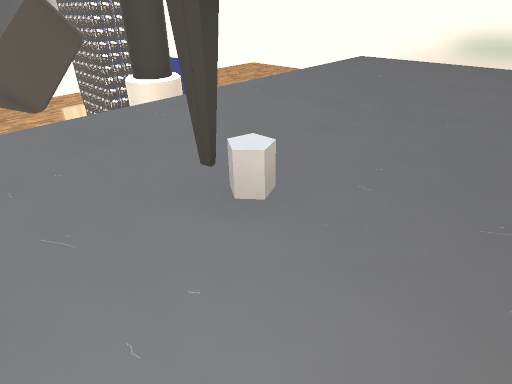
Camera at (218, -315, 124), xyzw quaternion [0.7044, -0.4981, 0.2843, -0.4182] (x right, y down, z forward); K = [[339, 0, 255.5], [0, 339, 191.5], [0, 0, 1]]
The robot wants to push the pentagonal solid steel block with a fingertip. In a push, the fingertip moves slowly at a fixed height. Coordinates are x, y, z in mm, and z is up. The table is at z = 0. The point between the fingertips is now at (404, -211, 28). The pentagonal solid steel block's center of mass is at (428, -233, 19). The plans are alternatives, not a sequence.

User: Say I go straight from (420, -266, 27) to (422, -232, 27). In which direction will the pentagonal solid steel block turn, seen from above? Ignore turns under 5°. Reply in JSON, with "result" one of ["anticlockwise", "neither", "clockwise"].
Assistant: {"result": "clockwise"}

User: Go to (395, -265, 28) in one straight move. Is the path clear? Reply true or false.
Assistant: true

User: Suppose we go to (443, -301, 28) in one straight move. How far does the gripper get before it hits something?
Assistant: About 13 mm

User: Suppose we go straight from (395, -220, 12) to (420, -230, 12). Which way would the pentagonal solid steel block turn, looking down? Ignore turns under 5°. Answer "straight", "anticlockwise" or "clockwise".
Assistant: straight

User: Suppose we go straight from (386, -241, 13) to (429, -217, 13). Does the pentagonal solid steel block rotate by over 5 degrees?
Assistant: Yes.

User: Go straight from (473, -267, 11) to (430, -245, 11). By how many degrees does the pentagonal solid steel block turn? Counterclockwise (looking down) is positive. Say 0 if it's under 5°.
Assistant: -17

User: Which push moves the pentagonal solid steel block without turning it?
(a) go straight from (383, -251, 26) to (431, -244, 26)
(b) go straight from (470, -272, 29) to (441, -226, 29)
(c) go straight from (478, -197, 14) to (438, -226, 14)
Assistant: (c)

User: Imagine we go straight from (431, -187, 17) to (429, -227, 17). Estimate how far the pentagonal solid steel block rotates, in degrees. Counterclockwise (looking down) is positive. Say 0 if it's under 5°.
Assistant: 0
